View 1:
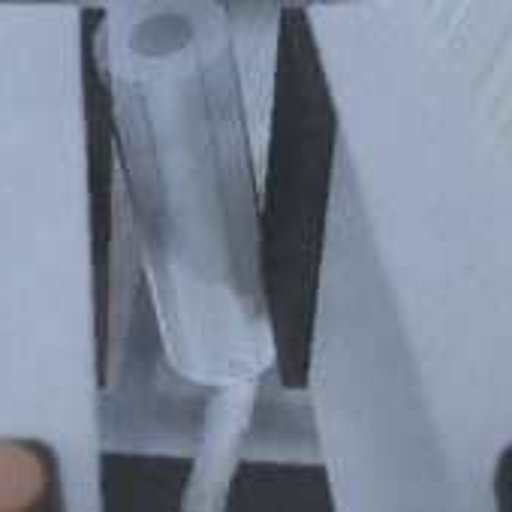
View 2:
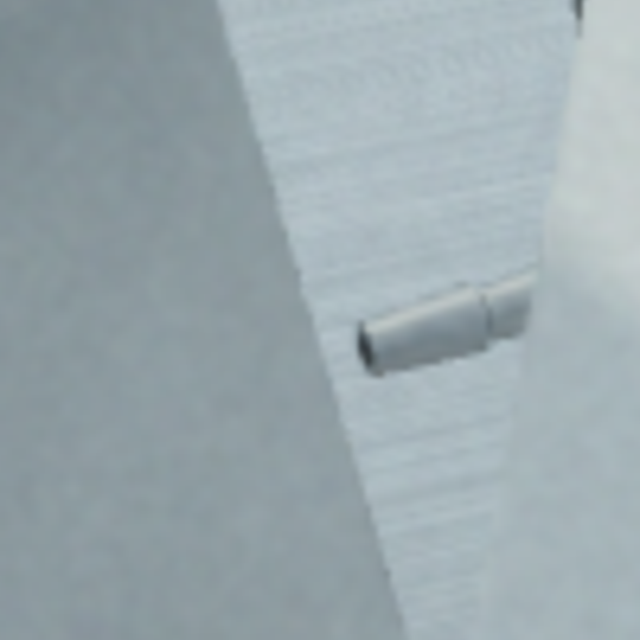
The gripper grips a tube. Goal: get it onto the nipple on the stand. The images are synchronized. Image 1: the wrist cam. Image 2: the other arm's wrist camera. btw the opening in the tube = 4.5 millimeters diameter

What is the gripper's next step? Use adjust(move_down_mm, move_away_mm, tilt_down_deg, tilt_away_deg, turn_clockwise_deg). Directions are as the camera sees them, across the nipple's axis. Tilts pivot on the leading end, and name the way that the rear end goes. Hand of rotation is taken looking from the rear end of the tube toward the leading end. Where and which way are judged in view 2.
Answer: adjust(0.7, 3.6, -8, 15, 0)
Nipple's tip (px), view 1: (240, 367)
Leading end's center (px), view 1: (223, 341)
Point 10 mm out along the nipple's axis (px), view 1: (262, 289)
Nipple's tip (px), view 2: (365, 349)
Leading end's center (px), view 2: (276, 363)
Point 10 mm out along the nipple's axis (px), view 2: (193, 401)
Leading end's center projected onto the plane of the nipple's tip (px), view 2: (382, 331)
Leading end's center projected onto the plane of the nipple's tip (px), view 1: (211, 388)

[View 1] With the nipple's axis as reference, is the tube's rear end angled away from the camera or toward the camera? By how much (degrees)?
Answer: Toward, 5.5°

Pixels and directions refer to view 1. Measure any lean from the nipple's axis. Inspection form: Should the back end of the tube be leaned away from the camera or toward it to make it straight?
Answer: The back end should be leaned 5.5° away from the camera.

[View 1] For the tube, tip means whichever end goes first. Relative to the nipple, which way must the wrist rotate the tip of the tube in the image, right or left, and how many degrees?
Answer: Left, 16.2 degrees

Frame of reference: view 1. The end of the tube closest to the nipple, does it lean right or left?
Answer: It leans right.

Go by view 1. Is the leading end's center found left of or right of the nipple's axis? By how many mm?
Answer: Left, 1.9 mm
